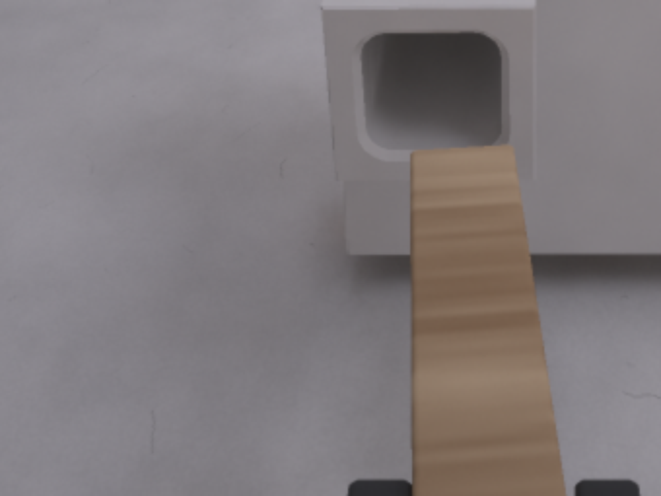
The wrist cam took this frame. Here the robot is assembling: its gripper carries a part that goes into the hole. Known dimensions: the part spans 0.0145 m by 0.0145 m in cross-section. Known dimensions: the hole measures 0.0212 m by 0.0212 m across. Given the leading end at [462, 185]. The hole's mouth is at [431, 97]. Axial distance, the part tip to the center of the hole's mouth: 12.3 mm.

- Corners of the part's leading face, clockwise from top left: [415, 151], [508, 145], [507, 218], [417, 224]
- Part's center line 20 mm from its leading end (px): [471, 303]
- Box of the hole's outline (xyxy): [358, 36, 502, 155]
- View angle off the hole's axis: 36.6°
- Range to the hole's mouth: 15.5 cm
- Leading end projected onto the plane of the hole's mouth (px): [465, 129]
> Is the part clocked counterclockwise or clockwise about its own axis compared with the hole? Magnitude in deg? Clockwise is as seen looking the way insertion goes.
0.8° clockwise
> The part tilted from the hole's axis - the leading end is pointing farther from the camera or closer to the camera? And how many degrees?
0.6° closer
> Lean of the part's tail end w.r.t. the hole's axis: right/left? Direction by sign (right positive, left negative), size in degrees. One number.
5.6
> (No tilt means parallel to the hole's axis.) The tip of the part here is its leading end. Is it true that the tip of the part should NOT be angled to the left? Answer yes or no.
yes
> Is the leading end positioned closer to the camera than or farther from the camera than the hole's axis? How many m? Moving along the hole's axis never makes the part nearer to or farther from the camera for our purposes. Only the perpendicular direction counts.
0.0053 m farther
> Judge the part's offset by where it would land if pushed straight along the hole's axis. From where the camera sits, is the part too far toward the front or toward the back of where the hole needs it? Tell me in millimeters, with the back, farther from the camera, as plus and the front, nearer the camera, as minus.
+5.3 mm
